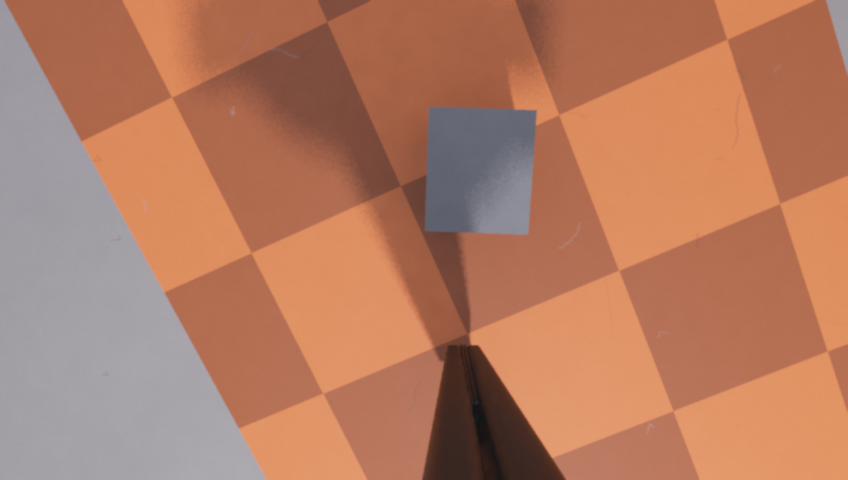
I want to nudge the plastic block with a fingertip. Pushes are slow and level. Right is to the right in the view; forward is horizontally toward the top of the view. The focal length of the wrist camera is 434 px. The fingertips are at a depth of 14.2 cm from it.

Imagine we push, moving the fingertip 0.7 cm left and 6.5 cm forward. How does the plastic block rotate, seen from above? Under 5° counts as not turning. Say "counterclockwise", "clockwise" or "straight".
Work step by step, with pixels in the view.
The push goes from (463, 370) to (444, 170).
In the view, it goes mostly up.
The center of mass is at (474, 172).
The push's line passes left of the center of mass.
Pushing up, left of the center of mass, turns it clockwise.
Answer: clockwise
